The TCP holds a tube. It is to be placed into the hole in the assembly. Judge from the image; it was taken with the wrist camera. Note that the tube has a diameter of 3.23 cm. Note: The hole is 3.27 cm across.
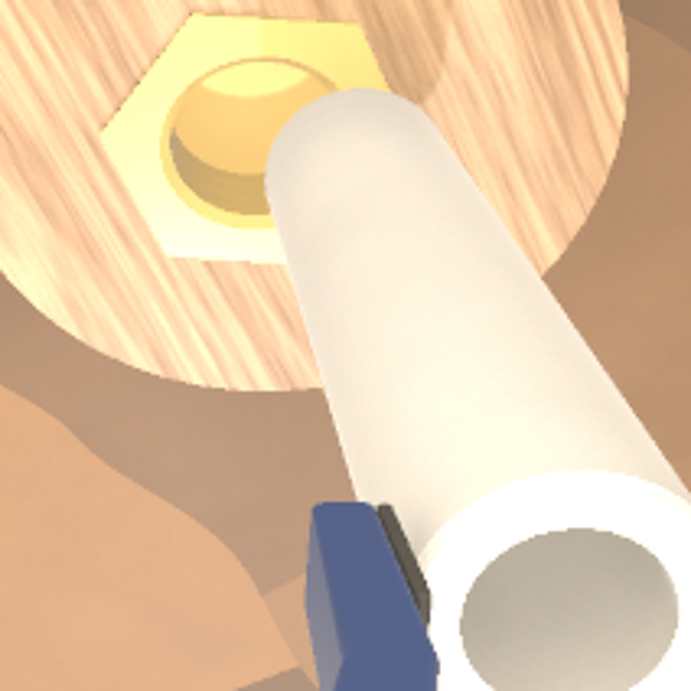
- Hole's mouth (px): (258, 146)
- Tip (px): (356, 175)
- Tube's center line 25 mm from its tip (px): (379, 224)
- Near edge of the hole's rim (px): (243, 68)
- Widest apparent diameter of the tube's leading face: 185 px
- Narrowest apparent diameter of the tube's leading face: 168 px
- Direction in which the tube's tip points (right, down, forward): [0.05, -0.37, 0.93]
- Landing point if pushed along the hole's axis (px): (348, 142)
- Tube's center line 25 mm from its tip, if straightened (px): (373, 251)
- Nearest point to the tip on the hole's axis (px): (262, 179)

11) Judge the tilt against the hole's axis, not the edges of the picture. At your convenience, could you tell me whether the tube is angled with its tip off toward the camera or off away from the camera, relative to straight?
Away

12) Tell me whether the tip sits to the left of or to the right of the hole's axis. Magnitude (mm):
16.2 mm right

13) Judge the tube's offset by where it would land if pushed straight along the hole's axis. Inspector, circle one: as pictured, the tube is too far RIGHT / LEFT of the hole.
Right

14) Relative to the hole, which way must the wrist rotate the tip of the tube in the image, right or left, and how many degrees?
Right, 3.7 degrees

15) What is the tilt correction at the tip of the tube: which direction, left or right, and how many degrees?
Right, 3.7°
